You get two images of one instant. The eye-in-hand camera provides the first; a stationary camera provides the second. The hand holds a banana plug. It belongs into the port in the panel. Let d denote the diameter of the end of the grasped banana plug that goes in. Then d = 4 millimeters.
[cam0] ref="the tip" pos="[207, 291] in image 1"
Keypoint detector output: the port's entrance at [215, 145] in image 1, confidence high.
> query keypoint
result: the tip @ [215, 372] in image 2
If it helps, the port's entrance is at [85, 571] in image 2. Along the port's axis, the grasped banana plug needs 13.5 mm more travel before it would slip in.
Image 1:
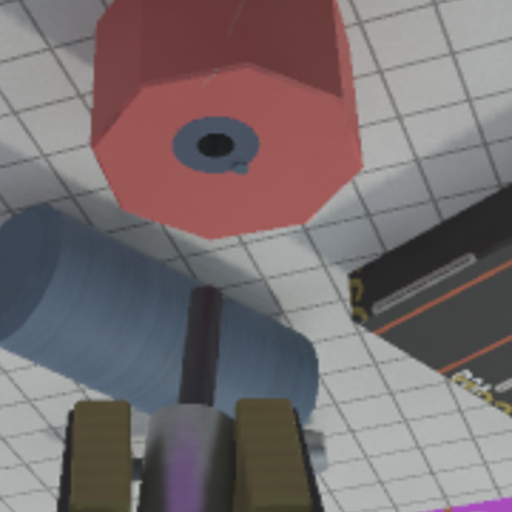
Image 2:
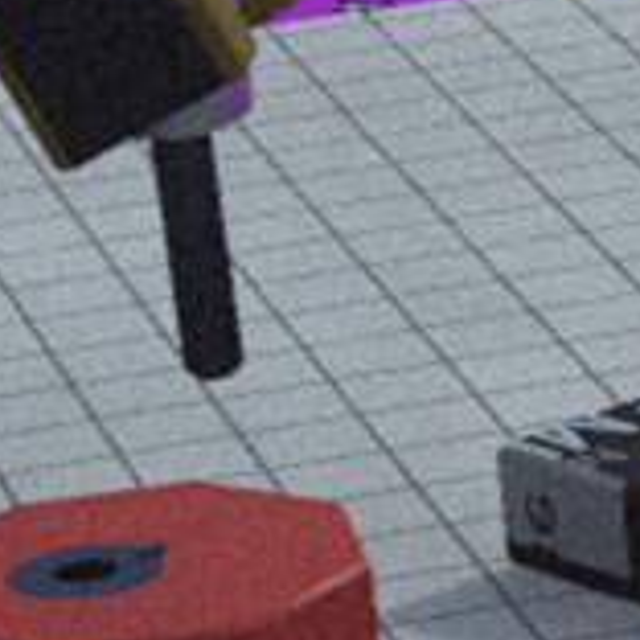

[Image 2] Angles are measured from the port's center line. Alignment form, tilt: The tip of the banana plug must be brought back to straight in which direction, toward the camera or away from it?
The tip must be brought back 5.5° toward the camera.

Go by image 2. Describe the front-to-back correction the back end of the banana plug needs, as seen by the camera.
Leaning away from the camera

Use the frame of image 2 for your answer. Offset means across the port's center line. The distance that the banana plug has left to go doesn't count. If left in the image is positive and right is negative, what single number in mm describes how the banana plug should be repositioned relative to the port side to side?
+10.0 mm

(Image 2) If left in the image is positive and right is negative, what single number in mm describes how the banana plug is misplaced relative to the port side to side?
-10.0 mm

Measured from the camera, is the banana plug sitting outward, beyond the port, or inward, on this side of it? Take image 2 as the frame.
Inward

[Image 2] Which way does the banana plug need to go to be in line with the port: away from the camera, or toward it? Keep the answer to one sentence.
It needs to go away from the camera.
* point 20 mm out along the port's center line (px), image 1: [219, 285]
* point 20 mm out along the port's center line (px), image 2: [47, 278]
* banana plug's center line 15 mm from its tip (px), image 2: [183, 154]
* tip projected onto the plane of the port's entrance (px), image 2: [239, 569]
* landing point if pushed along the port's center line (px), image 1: [205, 200]

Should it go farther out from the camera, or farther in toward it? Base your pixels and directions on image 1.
Farther in toward the camera, 10.3 mm.

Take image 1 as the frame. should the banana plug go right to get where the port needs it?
yes

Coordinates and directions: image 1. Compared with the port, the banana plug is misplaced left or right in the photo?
Left

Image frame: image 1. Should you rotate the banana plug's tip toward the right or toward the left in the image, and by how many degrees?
Toward the left, 5.7°

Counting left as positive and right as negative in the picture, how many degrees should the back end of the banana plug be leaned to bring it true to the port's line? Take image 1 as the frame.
-5.7°
